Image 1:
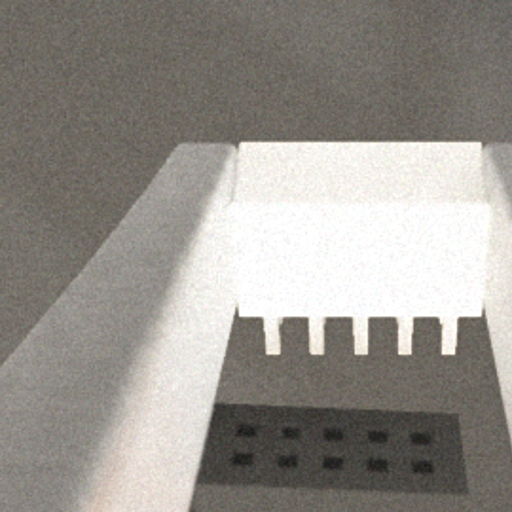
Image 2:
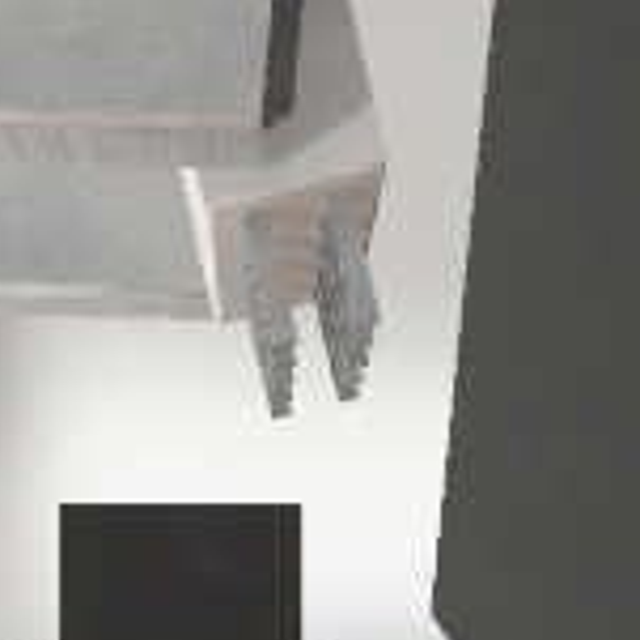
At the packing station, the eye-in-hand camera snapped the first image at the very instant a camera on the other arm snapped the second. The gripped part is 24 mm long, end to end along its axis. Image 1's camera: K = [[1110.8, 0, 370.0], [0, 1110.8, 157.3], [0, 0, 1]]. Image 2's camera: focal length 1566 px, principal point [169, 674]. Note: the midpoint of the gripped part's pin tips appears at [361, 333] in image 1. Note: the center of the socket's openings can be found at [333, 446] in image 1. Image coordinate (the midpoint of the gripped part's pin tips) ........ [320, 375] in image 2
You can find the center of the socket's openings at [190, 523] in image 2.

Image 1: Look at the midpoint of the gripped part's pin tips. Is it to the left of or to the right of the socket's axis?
Right

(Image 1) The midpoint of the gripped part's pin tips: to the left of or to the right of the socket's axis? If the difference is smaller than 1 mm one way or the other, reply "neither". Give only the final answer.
Right

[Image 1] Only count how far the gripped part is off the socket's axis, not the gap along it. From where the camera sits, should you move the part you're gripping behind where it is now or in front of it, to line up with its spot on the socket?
In front

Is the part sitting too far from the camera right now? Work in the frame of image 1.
Yes

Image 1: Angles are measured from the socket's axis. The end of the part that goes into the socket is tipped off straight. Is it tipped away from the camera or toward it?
away

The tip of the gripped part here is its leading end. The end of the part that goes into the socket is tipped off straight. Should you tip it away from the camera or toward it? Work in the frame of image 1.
toward

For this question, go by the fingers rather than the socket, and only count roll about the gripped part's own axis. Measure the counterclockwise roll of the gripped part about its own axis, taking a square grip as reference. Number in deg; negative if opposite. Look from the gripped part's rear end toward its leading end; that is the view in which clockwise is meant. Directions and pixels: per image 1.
0

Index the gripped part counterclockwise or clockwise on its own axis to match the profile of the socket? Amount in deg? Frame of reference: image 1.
0°

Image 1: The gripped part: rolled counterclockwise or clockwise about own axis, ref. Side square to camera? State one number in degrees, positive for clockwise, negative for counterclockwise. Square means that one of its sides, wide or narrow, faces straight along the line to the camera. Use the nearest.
1
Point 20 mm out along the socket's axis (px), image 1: [341, 295]
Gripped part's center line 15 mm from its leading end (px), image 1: [360, 237]
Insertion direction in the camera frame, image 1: [-0.06, 0.92, 0.40]
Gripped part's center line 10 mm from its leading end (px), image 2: [286, 231]
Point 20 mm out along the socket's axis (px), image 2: [192, 232]
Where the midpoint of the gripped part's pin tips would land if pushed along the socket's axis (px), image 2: [319, 520]
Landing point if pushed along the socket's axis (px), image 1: [356, 401]

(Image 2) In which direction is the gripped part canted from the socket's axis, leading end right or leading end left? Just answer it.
Right

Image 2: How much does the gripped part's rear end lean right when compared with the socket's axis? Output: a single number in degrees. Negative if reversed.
-13

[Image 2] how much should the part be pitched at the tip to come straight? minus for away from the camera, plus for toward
-3°

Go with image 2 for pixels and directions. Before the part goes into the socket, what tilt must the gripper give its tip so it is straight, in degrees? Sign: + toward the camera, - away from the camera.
-3°
